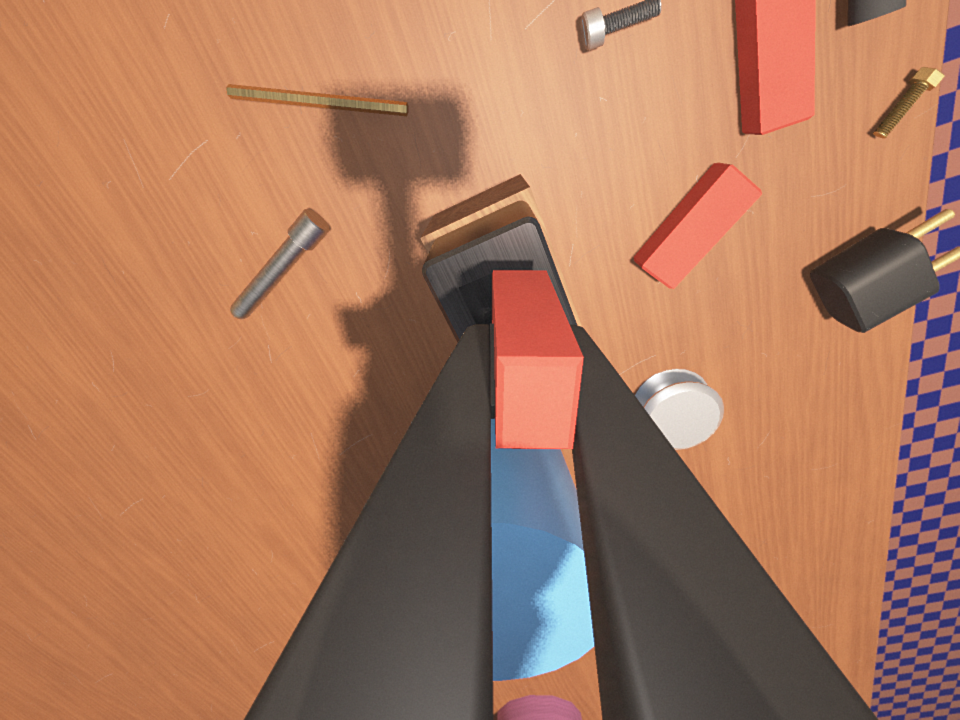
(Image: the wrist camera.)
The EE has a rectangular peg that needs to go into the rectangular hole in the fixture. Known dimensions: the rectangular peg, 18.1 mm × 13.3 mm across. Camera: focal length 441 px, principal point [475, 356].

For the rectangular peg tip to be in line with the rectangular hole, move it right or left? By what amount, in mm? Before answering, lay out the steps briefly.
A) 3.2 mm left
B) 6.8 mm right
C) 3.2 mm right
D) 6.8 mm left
Tip at [517, 303], rectangular hole at [493, 306]
Gap along the axis ≈ 12.3 mm
Pushed straight in, it lands at [515, 288]
Its miss has a component of 23.7 px right
Scale that way ≈ 3.49 px/mm
Offset = 23.7 / 3.49 = 6.8 mm
Answer: D
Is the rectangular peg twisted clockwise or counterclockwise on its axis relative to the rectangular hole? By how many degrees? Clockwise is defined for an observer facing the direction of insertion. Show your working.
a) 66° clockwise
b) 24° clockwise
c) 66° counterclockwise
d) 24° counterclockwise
Across its tip, its midline runs from [496, 303] to [539, 303]
Matched to the rectangular hole, that would run from [498, 311] to [538, 295]
So it's rolled about 24° clockwise
Answer: b
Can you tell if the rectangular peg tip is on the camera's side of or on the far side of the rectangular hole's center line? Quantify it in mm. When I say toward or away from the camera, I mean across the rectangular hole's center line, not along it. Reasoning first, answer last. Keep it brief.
Tip at [517, 303], rectangular hole at [493, 306]
Gap along the axis ≈ 12.3 mm
Pushed straight in, it lands at [515, 288]
Its miss has a component of 15.5 px towards the camera
Scale that way ≈ 3.29 px/mm
Offset = 15.5 / 3.29 = 4.7 mm
Answer: camera's side, 4.7 mm
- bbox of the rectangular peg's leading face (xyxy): [496, 273, 541, 331]
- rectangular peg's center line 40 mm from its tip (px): [532, 382]
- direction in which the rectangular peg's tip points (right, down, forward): [0.02, -0.46, 0.89]
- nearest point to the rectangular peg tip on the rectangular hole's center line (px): [494, 323]
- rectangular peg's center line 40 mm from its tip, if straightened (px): [532, 382]
